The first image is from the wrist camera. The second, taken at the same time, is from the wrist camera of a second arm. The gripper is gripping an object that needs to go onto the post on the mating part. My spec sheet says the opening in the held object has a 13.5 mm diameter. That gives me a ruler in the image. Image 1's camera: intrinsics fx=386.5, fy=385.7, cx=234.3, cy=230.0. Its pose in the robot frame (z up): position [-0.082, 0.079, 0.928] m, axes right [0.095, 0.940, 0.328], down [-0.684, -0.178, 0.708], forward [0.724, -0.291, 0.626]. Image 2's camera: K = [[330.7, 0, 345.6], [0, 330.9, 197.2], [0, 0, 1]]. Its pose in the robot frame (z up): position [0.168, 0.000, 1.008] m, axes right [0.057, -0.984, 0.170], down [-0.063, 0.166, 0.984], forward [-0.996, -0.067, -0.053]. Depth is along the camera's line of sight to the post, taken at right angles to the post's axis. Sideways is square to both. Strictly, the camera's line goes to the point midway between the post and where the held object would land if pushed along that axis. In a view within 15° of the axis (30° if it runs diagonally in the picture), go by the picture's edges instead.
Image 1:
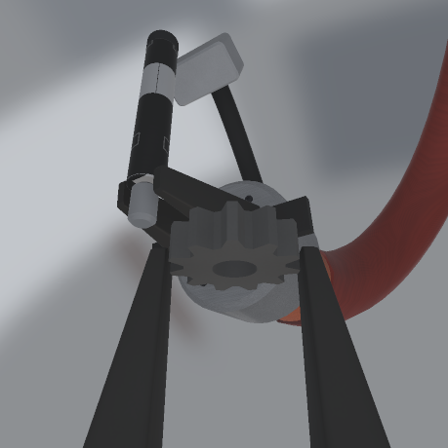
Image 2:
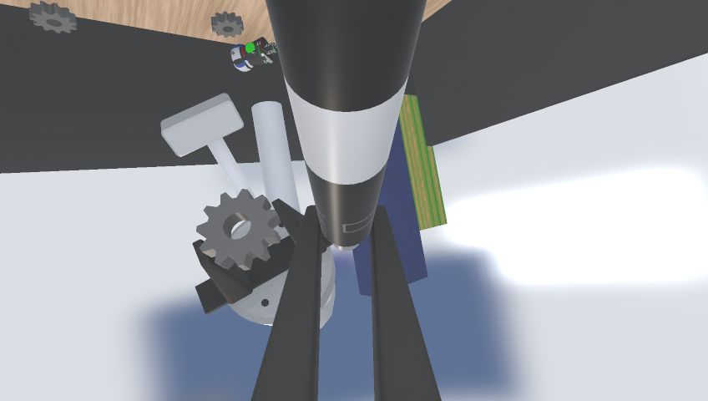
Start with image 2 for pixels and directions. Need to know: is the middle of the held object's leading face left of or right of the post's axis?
left
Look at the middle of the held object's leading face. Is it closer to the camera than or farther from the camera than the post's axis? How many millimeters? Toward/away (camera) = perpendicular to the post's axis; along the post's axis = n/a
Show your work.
Image 2: leading end at [236, 225], post at [346, 237]
Image 1: leading end at [234, 234], post at [141, 223]
Let g be the gap along the axis, d the offset away from image 2's camera, and s the offset to the right in image 2
s ≈ -37.5 mm
In image 2 it looks -5.4 mm out along the axis: 0.26 g - 0.81 d - 0.53 s = -5.4
In image 1 it looks 0.0 mm out along the axis: 0.87 g - 0.48 d + 0.11 s = 0.0
Solving: g = 26.7 mm, d = 39.8 mm
=> 39.8 mm farther
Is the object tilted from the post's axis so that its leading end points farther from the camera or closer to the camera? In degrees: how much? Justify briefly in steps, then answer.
Leading end at [236, 225]
10 mm back along its center line: [243, 231]
If it were straight, that would be at [242, 231]
The difference has a component of 0.5 px closer to the camera
At about 1.8 px/mm, that's 0.5 / 1.8 = 0.3 mm
Its back end leans asin(0.3 / 10) = 2° that way, so its leading end points farther from the camera
=> 2° farther
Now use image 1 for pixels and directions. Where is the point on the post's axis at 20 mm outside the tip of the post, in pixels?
[136, 266]
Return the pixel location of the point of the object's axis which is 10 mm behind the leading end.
[234, 264]
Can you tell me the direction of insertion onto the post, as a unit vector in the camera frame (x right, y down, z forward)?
[-0.01, -0.87, 0.49]
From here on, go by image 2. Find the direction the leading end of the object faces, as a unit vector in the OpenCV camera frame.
[-0.02, -0.39, -0.92]
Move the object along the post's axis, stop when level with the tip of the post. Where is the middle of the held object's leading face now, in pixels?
[217, 206]
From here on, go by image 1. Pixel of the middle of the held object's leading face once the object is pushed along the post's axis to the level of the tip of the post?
[233, 167]
